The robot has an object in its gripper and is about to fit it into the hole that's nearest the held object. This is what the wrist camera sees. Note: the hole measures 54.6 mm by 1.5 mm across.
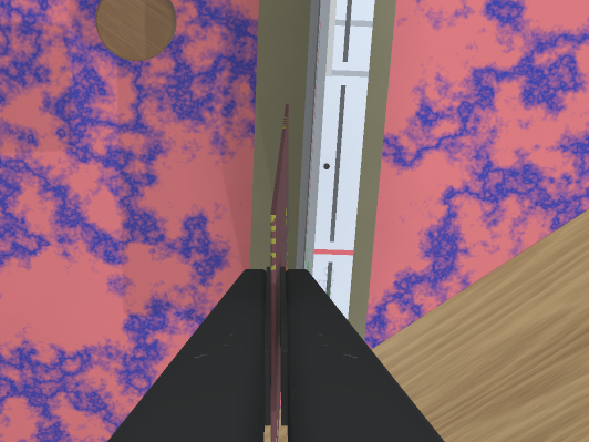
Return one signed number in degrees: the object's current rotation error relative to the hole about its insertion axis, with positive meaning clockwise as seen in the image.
-2

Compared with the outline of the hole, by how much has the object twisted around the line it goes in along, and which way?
Anticlockwise, 2°.

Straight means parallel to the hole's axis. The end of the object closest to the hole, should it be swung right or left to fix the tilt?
It should be swung left.

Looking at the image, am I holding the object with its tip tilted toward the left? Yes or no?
No

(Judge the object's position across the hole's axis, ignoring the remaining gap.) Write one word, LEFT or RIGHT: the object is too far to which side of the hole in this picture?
LEFT

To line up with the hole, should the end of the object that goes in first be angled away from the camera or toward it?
toward

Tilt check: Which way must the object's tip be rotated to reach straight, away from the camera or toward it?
The tip must be rotated 3° toward the camera.

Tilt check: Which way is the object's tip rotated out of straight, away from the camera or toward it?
The tip is rotated 3° away from the camera.
